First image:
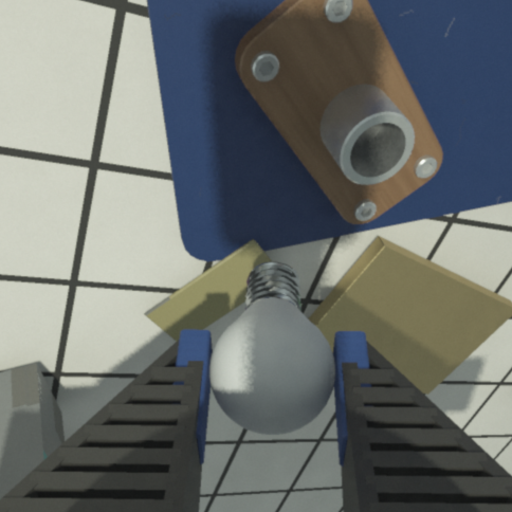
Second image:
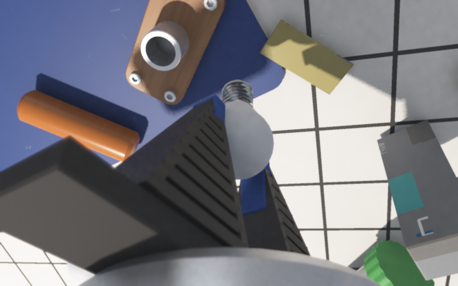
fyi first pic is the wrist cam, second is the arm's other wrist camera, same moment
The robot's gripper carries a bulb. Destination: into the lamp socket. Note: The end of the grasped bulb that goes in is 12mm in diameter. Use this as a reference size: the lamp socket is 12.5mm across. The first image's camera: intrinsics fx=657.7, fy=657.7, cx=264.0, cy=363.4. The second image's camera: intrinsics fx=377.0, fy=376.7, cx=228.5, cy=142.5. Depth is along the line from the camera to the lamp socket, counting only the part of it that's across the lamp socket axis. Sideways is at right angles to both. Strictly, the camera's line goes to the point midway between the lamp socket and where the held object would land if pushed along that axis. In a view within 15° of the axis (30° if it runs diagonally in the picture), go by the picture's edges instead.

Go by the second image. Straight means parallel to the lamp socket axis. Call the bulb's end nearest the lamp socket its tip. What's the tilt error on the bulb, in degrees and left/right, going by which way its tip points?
15.1° left
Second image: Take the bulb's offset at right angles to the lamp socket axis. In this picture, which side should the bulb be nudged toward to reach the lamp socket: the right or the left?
It should be nudged toward the left.
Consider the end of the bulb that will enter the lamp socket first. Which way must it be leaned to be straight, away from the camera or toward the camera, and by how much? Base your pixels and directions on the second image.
Away from the camera, 7.9°
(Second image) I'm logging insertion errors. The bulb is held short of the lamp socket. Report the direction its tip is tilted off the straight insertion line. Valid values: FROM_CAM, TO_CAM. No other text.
TO_CAM
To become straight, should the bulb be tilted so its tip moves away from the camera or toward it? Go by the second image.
It should be tilted so its tip moves away from the camera.
